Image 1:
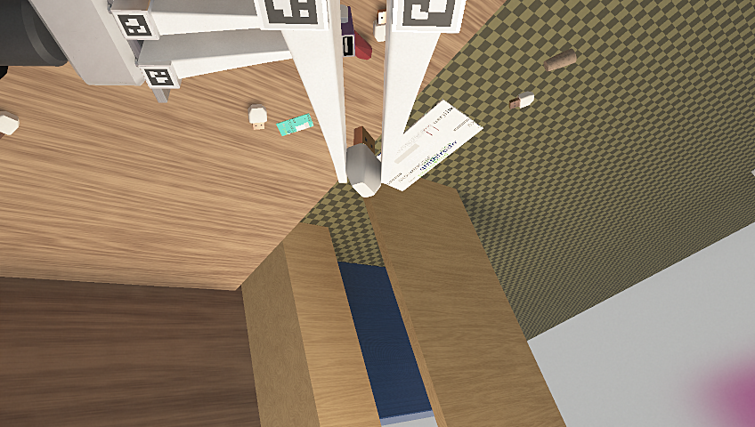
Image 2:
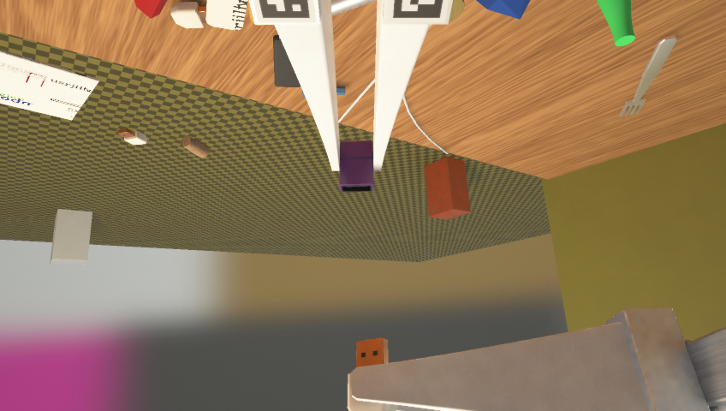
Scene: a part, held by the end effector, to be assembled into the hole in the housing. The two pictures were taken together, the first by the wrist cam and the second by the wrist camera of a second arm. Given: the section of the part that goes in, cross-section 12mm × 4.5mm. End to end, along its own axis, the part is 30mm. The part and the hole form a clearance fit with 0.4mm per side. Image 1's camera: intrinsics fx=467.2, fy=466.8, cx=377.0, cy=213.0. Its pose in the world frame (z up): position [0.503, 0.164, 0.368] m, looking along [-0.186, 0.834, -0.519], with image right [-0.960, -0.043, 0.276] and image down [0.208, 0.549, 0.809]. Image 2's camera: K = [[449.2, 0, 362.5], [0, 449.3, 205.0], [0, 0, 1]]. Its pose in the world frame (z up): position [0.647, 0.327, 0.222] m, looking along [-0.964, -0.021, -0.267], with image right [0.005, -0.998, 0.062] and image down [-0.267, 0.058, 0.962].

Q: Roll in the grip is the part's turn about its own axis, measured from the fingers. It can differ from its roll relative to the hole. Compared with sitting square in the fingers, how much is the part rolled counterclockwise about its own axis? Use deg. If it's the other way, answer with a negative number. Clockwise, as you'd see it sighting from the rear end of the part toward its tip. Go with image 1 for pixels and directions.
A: 29

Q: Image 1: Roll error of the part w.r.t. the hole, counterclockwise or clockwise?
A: Counterclockwise

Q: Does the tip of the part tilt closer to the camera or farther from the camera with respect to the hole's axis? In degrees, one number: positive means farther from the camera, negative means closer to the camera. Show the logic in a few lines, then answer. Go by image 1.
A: Tip at [364, 134]
30 mm back along its center line: [363, 189]
If it were straight, that would be at [372, 189]
The difference has a component of 0.4 px closer to the camera
At about 1.26 px/mm, that's 0.4 / 1.26 = 0.3 mm
Its rear end leans asin(0.3 / 30) = 1° that way, so its tip points farther from the camera
=> 1

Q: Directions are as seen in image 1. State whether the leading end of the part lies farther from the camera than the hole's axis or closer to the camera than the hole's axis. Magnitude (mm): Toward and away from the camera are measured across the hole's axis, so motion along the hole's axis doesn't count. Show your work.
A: Image 1: tip at [364, 134], hole at [347, 46]
Image 2: tip at [372, 340], hole at [356, 188]
Let g be the gap along the axis, d the offset away from image 1's camera, and s the offset to the right in image 1
s ≈ 1.9 mm
In image 1 it looks 38.5 mm out along the axis: 0.65 g + 0.76 d = 38.5
In image 2 it looks 6.3 mm across the axis (right is positive): -0.99 d + 0.13 s = 6.3
Solving: g = 66.4 mm, d = -6.1 mm
=> 6.1 mm closer

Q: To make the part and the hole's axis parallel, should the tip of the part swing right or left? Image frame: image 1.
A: Left
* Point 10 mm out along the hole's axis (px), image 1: [349, 59]
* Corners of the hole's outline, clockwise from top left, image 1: [342, 36], [352, 36], [353, 55], [343, 55]
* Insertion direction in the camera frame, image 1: [-0.13, -0.86, 0.49]
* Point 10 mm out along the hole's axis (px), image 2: [356, 208]
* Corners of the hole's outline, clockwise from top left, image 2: [342, 186], [370, 185], [370, 190], [342, 191]
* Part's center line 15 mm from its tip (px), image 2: [372, 380]
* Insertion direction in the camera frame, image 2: [0.00, -0.91, 0.41]
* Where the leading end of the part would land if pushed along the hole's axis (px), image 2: [370, 189]
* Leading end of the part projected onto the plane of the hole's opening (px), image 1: [350, 36]
